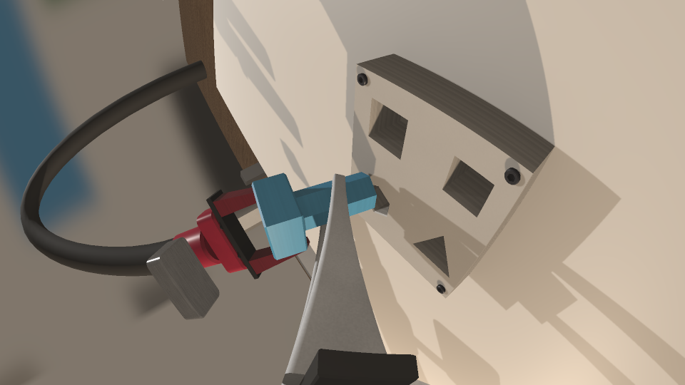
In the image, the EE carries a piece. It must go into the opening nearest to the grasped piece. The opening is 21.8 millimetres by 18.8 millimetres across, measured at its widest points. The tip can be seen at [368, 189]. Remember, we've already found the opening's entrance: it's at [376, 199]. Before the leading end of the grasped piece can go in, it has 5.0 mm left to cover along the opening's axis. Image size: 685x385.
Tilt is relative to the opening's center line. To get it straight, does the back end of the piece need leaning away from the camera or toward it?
Toward the camera
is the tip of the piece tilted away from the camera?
no
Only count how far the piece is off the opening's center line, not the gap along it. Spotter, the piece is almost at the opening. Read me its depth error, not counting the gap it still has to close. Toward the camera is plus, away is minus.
+7 mm
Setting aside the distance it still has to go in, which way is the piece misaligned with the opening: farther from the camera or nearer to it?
Nearer
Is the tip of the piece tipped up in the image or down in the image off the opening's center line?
Down
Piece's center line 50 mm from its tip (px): [278, 217]
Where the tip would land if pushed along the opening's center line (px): [374, 185]
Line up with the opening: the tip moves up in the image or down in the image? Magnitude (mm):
Down, 7 mm
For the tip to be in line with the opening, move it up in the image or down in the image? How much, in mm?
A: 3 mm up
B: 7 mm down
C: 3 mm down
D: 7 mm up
B
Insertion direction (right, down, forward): [0.78, -0.46, 0.42]
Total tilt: 15°
